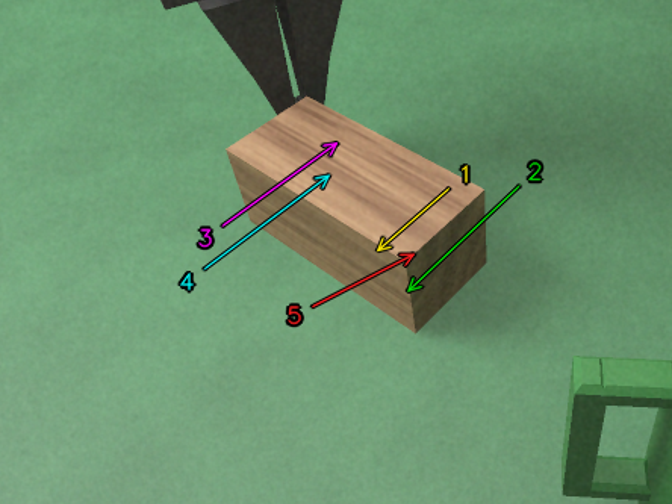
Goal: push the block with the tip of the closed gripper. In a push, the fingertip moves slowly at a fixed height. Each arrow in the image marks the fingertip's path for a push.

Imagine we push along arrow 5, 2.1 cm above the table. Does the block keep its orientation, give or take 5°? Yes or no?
No
